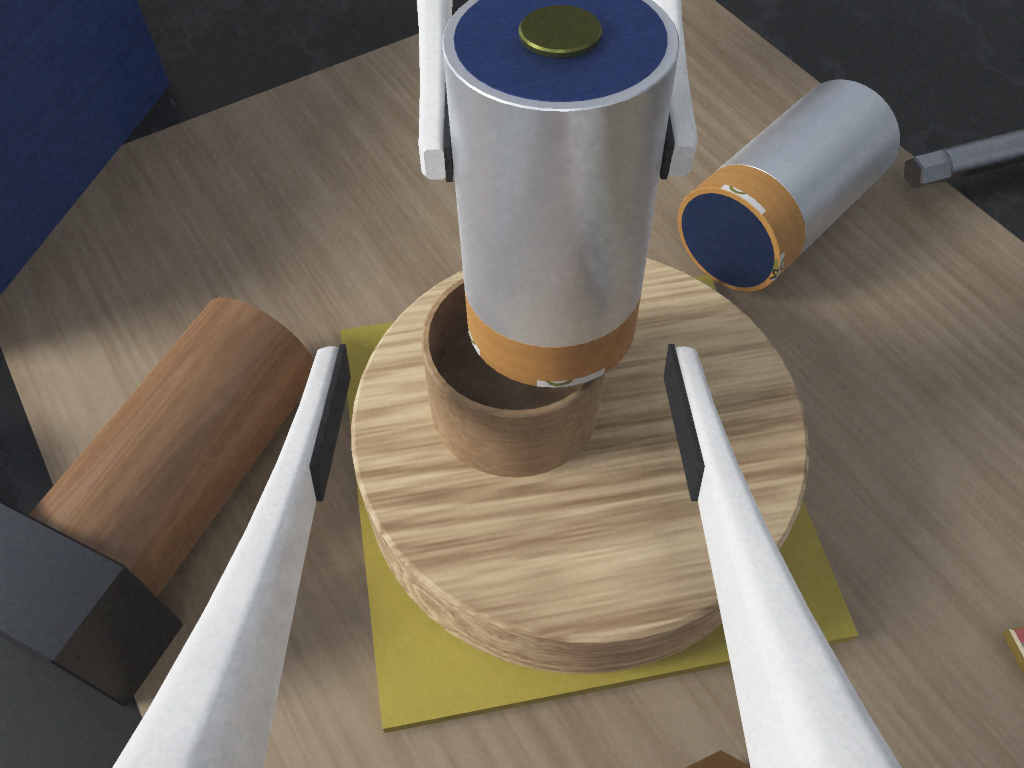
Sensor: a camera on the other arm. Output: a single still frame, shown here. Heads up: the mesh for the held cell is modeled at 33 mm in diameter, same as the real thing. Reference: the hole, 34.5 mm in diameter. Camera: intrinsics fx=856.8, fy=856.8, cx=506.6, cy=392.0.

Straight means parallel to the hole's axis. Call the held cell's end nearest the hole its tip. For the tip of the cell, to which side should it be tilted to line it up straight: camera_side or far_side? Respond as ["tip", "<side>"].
["tip", "far_side"]
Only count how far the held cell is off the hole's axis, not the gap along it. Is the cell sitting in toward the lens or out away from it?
out
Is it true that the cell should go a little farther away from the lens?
No
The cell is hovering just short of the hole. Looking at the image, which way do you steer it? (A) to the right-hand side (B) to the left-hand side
B
